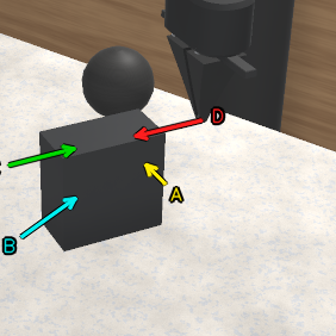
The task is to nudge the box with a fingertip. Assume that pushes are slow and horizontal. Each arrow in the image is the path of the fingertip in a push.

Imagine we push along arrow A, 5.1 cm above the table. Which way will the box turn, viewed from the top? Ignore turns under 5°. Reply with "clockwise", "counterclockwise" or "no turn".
counterclockwise
